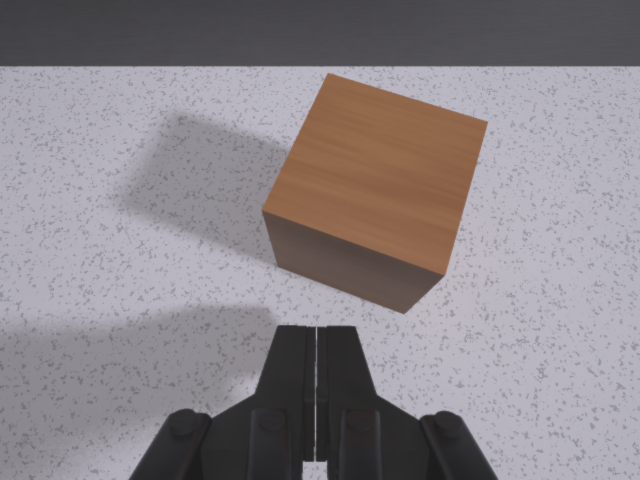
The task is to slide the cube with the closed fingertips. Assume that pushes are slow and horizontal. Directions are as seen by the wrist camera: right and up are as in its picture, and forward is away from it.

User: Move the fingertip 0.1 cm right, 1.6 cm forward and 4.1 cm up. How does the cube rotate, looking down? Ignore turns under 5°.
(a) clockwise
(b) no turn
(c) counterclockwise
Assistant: a

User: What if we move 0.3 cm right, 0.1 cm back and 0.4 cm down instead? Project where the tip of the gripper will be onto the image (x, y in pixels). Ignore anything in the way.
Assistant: (327, 369)

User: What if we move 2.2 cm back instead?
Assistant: (315, 380)

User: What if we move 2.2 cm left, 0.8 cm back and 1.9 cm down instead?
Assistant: (225, 437)
